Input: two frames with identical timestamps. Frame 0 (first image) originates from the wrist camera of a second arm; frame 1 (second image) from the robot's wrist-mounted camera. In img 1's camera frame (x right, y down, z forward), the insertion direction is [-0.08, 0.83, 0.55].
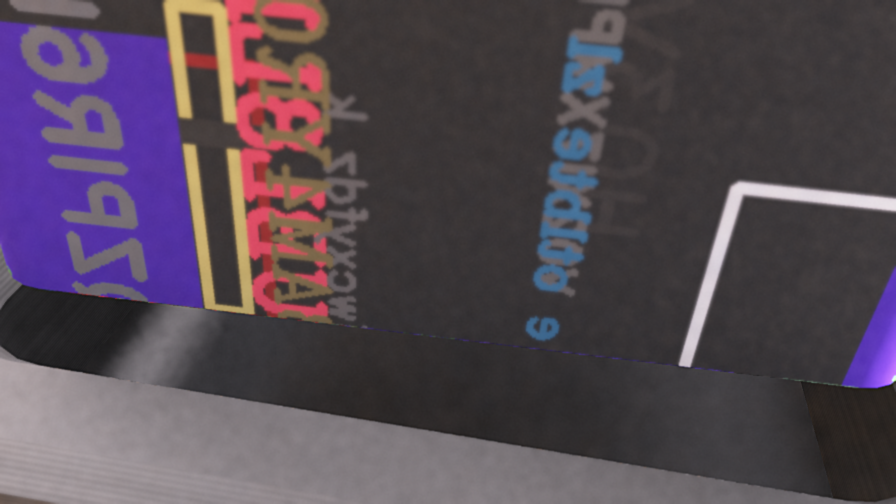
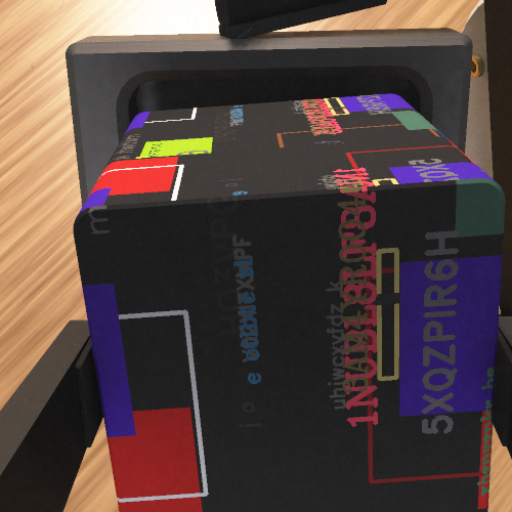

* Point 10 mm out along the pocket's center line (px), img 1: [501, 45]
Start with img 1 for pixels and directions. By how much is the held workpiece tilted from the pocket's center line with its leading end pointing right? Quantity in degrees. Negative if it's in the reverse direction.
1
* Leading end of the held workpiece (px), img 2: [275, 236]
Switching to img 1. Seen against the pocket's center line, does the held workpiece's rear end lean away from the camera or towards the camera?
Towards
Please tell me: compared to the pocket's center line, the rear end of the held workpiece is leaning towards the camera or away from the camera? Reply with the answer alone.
Towards
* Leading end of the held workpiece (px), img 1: [477, 128]
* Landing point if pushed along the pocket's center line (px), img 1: [473, 165]
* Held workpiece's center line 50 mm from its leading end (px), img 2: [291, 342]
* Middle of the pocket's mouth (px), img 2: [275, 225]
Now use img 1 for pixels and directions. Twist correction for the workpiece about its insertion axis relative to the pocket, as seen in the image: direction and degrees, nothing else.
clockwise 3°
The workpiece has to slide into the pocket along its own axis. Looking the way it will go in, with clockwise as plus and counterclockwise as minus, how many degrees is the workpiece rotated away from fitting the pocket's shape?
-3°
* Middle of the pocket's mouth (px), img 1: [488, 167]
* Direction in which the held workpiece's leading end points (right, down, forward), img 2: [-0.03, -0.43, 0.90]
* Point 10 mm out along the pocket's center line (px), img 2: [276, 240]
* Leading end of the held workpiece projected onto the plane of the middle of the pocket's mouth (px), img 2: [275, 231]
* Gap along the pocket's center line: 3 mm
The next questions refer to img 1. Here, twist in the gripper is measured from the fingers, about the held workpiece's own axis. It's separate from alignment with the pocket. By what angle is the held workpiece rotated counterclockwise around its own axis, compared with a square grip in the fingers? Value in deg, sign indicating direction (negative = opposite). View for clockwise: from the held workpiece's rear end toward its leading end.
3
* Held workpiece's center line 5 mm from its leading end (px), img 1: [482, 67]
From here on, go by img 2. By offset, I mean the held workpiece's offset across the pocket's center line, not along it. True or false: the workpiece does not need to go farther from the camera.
True
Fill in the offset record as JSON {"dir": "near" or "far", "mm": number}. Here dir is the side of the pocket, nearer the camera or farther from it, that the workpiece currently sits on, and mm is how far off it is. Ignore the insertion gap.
{"dir": "far", "mm": 1}
